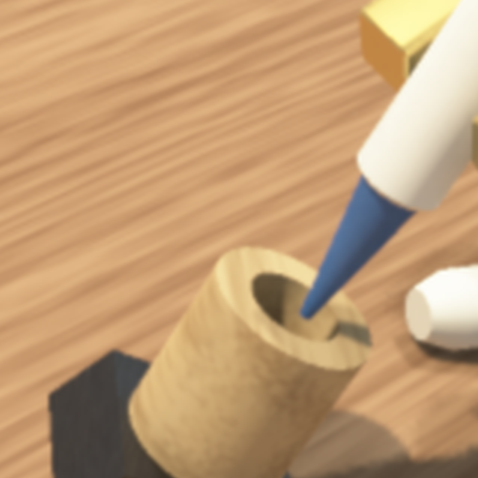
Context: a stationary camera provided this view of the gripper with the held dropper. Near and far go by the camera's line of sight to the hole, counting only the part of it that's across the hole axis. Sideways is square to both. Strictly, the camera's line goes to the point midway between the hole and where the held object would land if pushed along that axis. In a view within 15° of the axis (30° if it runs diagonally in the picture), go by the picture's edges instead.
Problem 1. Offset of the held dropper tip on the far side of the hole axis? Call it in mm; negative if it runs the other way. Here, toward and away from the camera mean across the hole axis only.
-1

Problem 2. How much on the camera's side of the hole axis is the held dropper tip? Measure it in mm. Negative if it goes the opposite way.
1

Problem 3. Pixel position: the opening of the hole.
[295, 306]

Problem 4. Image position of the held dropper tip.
[305, 315]

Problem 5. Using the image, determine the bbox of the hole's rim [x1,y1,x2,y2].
[250, 272, 339, 341]

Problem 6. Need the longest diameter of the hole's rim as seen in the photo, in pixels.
102 px

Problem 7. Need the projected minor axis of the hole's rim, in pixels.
48 px

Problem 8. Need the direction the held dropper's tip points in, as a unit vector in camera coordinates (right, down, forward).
[-0.43, 0.75, 0.50]

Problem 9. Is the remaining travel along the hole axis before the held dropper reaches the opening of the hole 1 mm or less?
Yes

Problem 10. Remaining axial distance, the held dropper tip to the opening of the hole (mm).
0 mm

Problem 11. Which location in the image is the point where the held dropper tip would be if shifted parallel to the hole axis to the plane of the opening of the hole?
[304, 316]
